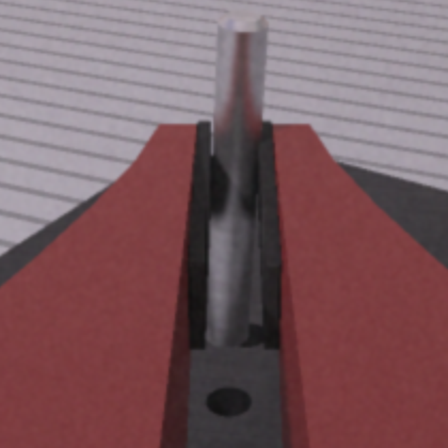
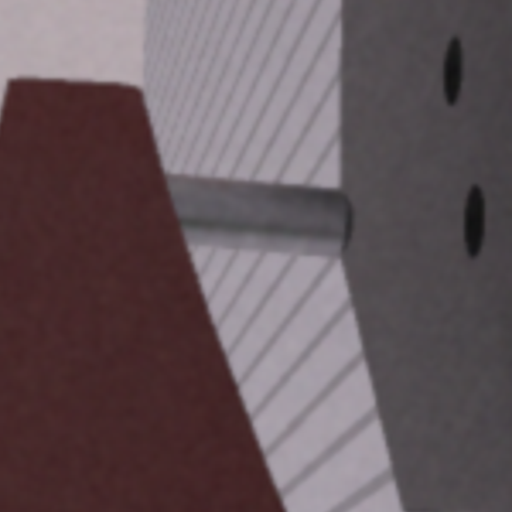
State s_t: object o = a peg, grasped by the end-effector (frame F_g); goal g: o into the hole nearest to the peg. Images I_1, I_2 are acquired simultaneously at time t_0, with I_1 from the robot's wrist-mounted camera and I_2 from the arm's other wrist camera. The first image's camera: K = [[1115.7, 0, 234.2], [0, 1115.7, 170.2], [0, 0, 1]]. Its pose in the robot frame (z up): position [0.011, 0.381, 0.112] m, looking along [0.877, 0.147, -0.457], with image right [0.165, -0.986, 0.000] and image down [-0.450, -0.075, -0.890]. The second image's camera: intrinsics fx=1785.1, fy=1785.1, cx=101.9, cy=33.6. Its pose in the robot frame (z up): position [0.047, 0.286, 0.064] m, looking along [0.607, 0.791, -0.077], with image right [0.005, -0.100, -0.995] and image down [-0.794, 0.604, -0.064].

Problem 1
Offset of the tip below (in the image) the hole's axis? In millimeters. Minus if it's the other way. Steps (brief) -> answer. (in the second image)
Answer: Tip at x=346, y=224, hole at x=474, y=221
Gap along the axis ≈ 9.9 mm
Pushed straight in, it lands at x=474, y=231
Its miss has a component of 10.1 px toward the bottom of the picture
Scale that way ≈ 13.2 px/mm
Offset = 10.1 / 13.2 = 0.8 mm
Answer: +0.8
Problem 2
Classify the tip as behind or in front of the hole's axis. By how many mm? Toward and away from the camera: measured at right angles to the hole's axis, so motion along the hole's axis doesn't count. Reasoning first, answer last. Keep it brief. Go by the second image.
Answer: The second image: tip at x=346, y=224, hole at x=474, y=221
The first image: tip at x=225, y=339, hole at x=228, y=401
Let g be the gap along the axis, d the offset away from the second image's camera, and s the offset downward in the second image
s ≈ 0.8 mm
In the second image it looks 9.4 mm out along the axis: 0.96 g + 0.28 d = 9.4
In the first image it looks -0.3 mm across the axis (right is positive): -0.74 d - 0.67 s = -0.3
Solving: g = 9.9 mm, d = -0.3 mm
Answer: 0.3 mm in front
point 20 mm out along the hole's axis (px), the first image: x=228, y=263
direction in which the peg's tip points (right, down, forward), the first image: [-0.05, 0.89, 0.46]
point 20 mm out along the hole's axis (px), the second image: x=214, y=206
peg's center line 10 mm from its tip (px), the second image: x=216, y=212
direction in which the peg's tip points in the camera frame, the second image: [0.99, 0.10, 0.11]
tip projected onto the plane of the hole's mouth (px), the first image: x=226, y=405
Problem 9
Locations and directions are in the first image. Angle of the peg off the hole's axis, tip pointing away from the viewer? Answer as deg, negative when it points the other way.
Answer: 0
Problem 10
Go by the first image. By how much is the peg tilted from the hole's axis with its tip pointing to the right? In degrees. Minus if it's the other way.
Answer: -3
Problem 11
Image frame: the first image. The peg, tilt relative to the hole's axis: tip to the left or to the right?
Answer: left
